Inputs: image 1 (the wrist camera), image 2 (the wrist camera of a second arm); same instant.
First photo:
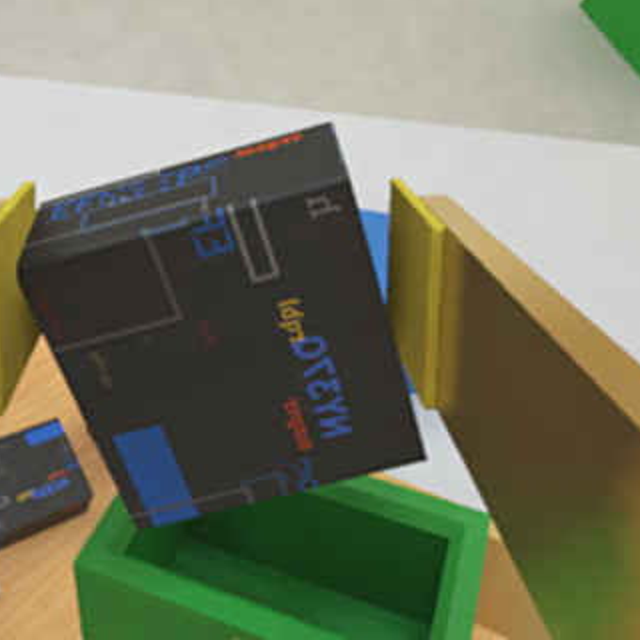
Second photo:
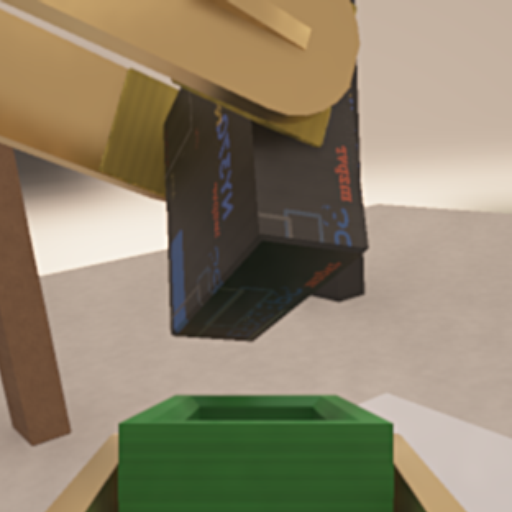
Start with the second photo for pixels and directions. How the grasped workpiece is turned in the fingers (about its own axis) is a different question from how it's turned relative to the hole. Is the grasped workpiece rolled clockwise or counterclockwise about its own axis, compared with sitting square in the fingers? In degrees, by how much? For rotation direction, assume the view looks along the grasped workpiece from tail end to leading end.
Clockwise, 1°
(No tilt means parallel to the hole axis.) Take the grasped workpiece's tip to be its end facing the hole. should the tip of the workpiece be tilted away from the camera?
yes
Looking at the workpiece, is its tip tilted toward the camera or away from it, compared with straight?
toward
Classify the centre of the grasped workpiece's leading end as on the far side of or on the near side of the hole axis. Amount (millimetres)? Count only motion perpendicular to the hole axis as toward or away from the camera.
Far side, 2.5 mm
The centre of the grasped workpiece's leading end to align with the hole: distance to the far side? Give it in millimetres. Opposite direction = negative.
-2.5
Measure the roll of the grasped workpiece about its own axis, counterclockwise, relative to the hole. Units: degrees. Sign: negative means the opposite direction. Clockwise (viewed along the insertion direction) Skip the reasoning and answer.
24
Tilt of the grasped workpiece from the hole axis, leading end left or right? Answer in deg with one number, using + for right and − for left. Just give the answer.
4
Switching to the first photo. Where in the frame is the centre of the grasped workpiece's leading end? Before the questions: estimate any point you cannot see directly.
(277, 453)
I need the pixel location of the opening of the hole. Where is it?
(288, 537)
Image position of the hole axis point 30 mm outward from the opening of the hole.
(295, 396)
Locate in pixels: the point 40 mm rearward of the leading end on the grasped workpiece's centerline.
(196, 235)
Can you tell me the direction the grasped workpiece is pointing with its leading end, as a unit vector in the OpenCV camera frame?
[0.29, 0.87, 0.39]
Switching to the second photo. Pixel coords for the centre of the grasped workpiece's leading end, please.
(256, 300)
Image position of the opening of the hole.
(255, 405)
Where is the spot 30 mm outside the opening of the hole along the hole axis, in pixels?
(255, 222)
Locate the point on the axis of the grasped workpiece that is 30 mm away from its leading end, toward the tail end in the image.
(245, 143)
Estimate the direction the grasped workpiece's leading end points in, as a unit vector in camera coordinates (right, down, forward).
[0.06, 0.96, -0.26]
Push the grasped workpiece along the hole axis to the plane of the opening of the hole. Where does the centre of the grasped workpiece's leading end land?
(256, 404)
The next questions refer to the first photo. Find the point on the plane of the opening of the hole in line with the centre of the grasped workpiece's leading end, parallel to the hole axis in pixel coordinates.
(274, 531)
